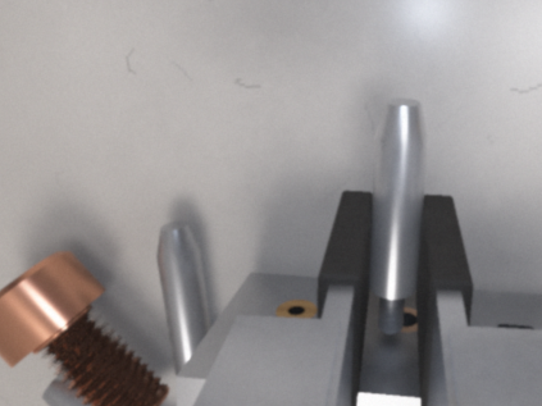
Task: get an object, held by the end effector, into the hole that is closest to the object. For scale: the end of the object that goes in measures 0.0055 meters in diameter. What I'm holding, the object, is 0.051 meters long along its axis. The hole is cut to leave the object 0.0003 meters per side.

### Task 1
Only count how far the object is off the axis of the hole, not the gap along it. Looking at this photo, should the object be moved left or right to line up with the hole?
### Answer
It should be moved right.
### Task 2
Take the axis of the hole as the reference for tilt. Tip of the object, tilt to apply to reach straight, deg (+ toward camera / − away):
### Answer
5°
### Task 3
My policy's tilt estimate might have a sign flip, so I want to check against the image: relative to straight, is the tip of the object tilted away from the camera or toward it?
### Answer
The tip is tilted away from the camera.
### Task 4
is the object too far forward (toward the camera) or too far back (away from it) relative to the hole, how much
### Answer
too far forward, 5.7 mm
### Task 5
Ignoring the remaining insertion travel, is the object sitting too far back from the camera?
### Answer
No.
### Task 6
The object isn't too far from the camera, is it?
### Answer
No, it isn't.
